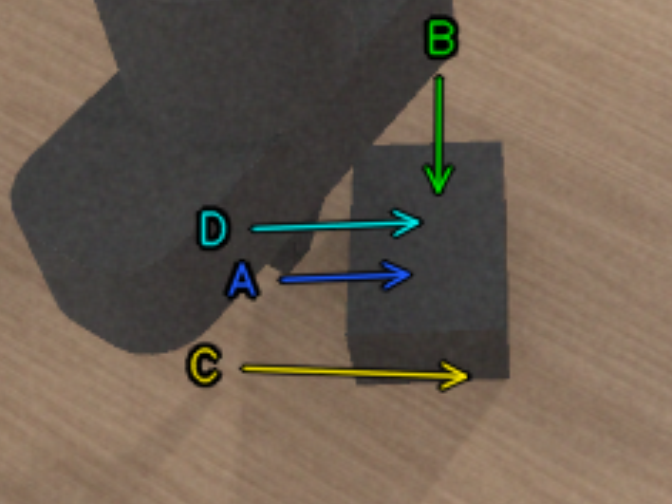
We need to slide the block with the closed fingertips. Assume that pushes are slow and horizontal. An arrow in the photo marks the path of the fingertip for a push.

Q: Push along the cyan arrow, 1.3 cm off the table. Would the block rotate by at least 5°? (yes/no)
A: yes

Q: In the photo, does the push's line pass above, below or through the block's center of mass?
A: Above it

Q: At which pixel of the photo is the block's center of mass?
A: (430, 261)

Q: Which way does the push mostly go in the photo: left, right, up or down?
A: right

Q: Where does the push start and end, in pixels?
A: From (253, 228) to (417, 222)
